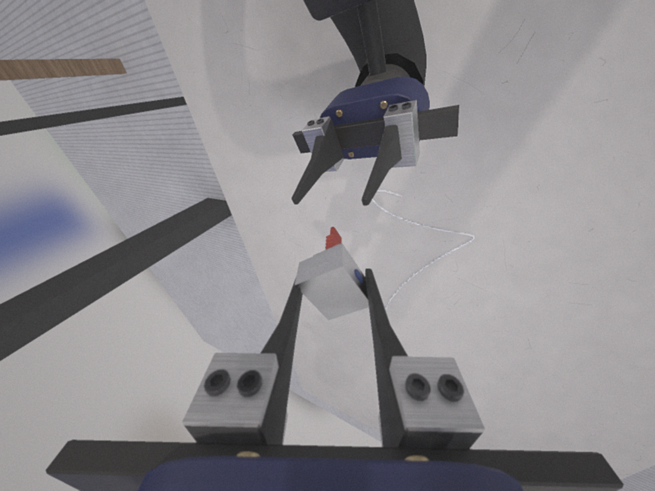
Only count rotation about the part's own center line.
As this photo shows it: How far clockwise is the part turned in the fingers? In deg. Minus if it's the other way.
-30
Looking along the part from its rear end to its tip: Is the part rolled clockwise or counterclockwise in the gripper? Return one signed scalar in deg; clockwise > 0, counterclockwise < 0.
-30
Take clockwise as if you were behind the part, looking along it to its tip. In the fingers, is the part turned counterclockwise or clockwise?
Counterclockwise
